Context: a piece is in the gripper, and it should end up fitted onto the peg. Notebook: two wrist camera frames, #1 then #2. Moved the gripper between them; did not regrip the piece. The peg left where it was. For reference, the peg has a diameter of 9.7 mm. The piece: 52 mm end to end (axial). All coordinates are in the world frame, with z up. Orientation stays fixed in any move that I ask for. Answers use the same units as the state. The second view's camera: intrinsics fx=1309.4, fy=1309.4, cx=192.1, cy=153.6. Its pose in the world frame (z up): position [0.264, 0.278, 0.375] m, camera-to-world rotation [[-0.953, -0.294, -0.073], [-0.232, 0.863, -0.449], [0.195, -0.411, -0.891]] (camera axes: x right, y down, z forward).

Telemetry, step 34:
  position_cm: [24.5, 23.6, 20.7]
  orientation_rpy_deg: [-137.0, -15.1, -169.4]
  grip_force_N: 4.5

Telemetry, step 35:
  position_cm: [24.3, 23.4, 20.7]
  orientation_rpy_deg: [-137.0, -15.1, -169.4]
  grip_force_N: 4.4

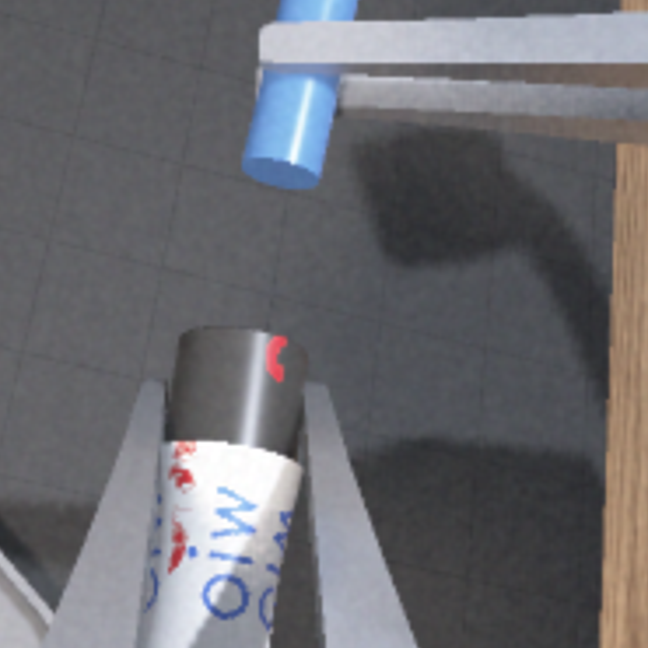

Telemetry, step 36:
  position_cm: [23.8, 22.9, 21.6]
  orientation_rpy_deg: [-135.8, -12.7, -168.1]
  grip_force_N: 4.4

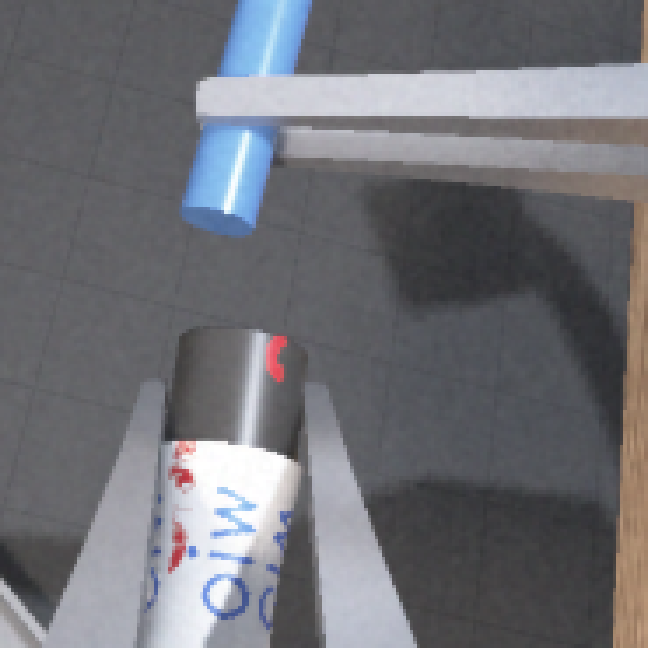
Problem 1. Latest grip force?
4.4 N
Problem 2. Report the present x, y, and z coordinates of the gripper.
[23.8, 22.9, 21.6]
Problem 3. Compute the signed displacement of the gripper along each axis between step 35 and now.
[-0.5, -0.5, 0.9]
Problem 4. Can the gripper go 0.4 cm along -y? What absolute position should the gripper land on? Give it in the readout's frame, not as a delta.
[23.8, 22.5, 21.6]
